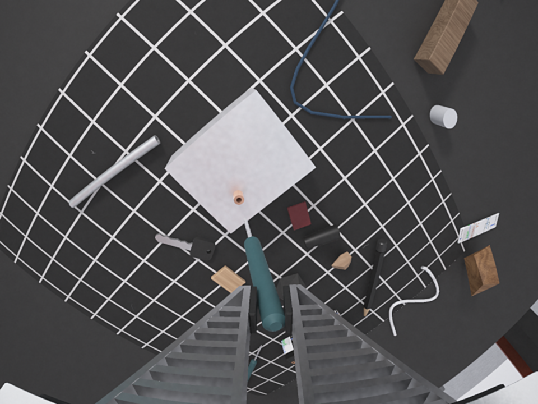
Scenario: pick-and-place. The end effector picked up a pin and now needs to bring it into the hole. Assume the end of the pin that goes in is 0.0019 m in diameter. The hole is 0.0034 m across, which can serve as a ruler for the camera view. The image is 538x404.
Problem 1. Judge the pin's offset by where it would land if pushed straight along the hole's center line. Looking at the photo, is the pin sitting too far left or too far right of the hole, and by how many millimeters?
Too far right, 1.5 mm

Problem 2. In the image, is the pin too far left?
No

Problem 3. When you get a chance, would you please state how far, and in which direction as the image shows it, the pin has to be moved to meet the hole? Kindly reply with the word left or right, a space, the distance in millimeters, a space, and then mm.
left 1.5 mm

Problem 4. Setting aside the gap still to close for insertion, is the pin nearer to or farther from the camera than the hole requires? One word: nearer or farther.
farther

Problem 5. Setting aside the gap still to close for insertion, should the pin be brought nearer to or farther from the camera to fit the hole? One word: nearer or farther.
nearer

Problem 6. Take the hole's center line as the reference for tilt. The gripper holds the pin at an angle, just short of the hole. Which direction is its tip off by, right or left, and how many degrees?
Left, 1.6 degrees

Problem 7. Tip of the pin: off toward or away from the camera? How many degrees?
Away, 7.3°

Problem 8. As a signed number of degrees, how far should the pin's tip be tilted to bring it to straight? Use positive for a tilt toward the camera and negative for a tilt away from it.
+7.3°
